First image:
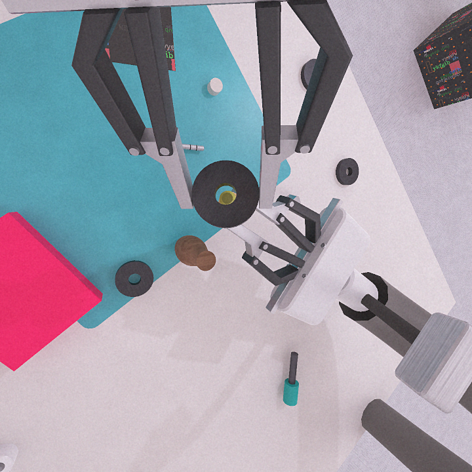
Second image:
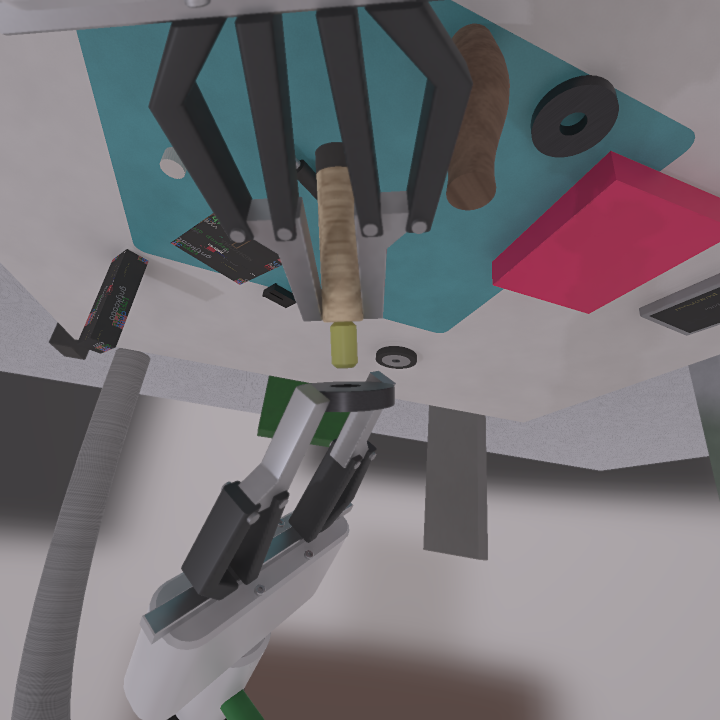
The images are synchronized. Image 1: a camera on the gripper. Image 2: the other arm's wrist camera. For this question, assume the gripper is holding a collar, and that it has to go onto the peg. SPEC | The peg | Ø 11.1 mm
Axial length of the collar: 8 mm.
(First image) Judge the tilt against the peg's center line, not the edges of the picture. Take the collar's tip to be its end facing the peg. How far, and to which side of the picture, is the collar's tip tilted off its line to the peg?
2° to the left

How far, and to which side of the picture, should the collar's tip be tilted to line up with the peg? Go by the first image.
2° to the right
